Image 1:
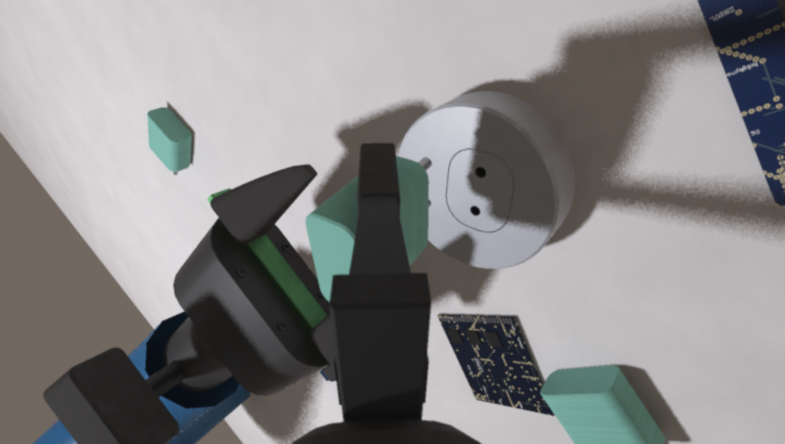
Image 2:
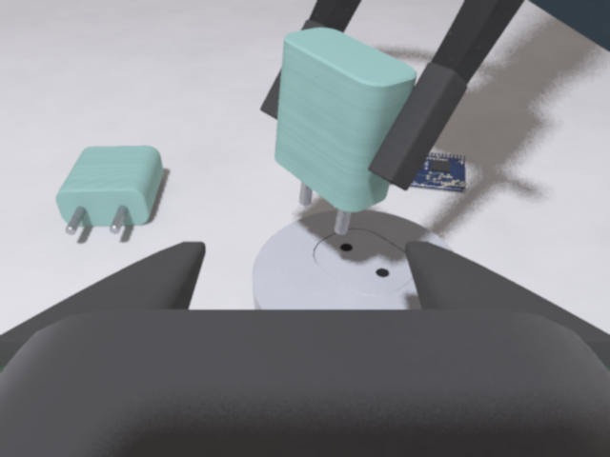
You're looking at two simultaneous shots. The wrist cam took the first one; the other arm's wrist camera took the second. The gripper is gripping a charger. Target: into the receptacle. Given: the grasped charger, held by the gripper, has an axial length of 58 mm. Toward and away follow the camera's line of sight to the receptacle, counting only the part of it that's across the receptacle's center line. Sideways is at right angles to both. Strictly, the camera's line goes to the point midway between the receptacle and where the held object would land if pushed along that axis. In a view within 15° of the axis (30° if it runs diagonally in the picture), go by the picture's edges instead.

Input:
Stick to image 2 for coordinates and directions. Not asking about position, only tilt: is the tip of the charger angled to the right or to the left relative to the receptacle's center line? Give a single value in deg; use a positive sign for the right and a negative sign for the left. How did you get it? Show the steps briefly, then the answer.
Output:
Tip at (322, 217)
50 mm back along its center line: (344, 80)
If it were straight, that would be at (325, 77)
The difference has a component of 19.1 px to the right
At about 3.46 px/mm, that's 19.1 / 3.46 = 5.5 mm
Its back end leans asin(5.5 / 50) = 6° that way, so its tip points to the left
So: -6
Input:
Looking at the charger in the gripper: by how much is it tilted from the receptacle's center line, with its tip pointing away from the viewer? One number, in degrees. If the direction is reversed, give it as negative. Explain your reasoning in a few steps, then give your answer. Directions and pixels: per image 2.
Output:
If it were straight, the charger would be seen about 54° from end-on
It's seen about 53° from end-on
Its back end leans 54 - 53 = 1° toward the viewer, so its tip points away from the viewer
So: 1
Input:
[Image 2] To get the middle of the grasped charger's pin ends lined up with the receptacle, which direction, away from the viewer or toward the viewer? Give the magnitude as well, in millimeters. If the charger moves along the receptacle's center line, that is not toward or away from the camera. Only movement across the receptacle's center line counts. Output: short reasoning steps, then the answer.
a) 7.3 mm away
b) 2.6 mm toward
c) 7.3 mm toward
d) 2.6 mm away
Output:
Image 2: tip at (322, 217), receptacle at (363, 259)
Image 1: tip at (427, 182), receptacle at (477, 192)
Let g be the gap along the axis, d the offset away from image 2's camera, and s the offset to the right in image 2
s ≈ -15.8 mm
In image 2 it looks 13.5 mm out along the axis: 0.76 g + 0.65 d + 0.03 s = 13.5
In image 1 it looks 12.4 mm out along the axis: 0.6 g - 0.79 d + 0.13 s = 12.4
Solving: g = 20.6 mm, d = -2.6 mm
So: d
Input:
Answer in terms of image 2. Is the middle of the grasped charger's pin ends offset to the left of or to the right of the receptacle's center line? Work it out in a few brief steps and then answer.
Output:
Tip at (322, 217), receptacle at (363, 259)
Gap along the axis ≈ 20.7 mm
Pushed straight in, it lands at (321, 261)
Its miss has a component of 42.5 px to the left
Scale that way ≈ 2.68 px/mm
Offset = 42.5 / 2.68 = 15.9 mm
So: left
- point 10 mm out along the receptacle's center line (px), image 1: (466, 201)
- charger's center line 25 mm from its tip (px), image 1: (393, 215)
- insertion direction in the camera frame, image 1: [0.62, -0.46, 0.64]
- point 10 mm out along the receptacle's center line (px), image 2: (365, 238)
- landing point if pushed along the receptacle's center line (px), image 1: (453, 164)
